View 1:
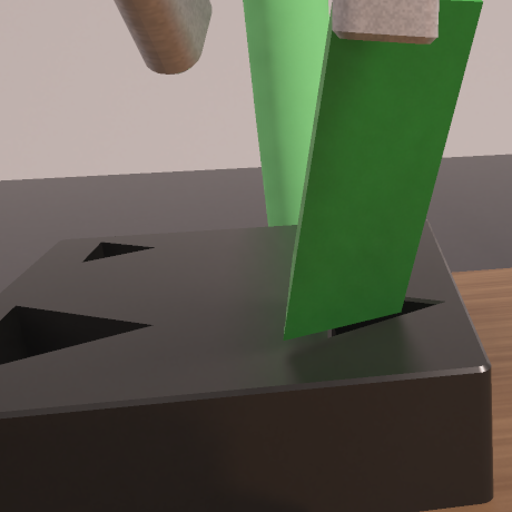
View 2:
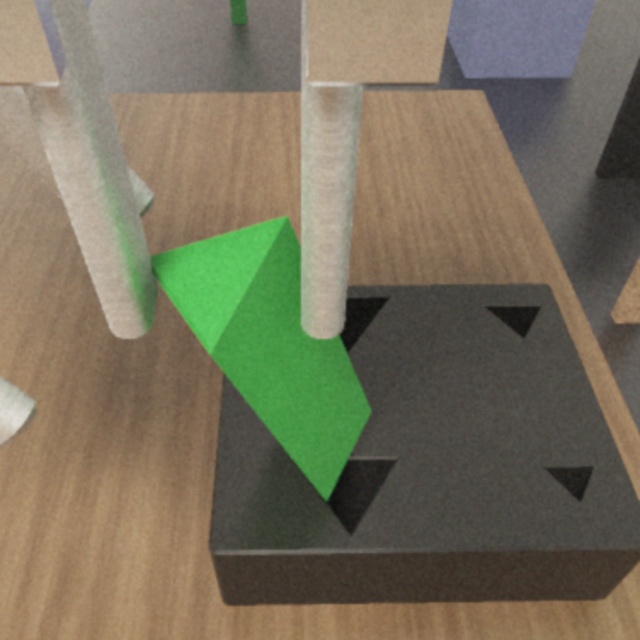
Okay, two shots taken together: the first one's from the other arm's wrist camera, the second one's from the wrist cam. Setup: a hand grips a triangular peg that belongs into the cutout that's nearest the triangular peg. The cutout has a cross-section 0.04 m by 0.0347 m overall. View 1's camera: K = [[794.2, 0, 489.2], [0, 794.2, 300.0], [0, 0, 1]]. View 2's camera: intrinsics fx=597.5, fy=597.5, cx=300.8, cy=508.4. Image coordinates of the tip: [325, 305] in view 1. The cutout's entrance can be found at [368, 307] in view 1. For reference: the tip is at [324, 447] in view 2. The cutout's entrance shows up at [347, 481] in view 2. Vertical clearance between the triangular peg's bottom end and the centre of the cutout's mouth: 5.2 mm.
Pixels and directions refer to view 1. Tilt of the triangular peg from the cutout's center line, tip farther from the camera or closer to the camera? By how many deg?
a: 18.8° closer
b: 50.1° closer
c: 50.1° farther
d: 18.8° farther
d
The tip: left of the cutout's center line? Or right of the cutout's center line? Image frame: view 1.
left
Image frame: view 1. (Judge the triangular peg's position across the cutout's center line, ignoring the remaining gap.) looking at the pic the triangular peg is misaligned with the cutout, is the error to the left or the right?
to the left
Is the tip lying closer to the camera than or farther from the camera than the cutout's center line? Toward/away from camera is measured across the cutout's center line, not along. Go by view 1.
closer
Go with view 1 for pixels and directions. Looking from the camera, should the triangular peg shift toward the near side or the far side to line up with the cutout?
Far side
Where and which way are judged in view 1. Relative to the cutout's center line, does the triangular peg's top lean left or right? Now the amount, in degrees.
right, 13.1°
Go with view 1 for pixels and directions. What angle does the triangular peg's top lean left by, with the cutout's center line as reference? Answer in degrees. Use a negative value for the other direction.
-13.1
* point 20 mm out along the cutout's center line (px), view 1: [363, 247]
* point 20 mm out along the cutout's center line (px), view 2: [350, 447]
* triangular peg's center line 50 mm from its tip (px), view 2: [280, 380]
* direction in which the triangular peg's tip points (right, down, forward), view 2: [0.31, 0.33, 0.89]
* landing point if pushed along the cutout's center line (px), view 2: [323, 456]
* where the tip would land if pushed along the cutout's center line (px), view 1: [327, 321]
